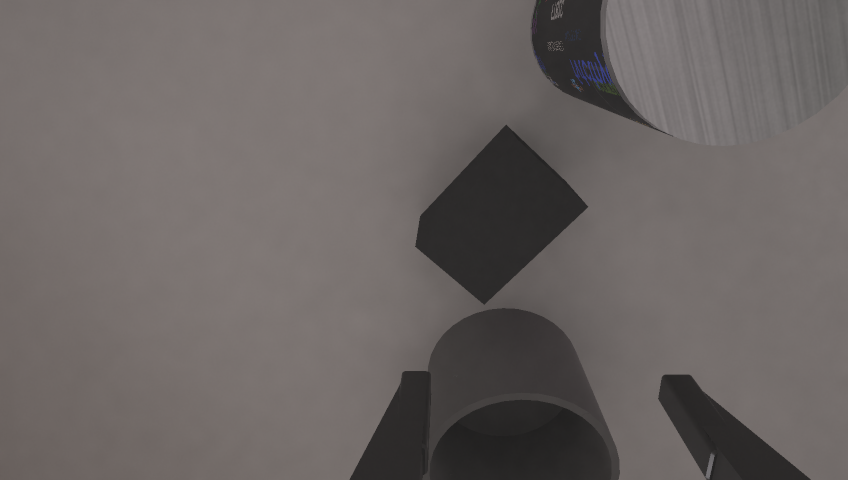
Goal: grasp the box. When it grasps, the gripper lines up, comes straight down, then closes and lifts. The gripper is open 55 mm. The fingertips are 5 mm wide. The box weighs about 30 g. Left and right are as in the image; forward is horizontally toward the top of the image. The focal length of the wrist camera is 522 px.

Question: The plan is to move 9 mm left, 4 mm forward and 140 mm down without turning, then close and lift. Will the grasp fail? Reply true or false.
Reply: true

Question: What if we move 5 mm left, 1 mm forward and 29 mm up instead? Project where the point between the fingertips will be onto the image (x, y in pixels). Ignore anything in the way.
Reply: (544, 472)

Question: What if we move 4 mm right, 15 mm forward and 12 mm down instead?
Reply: (557, 305)
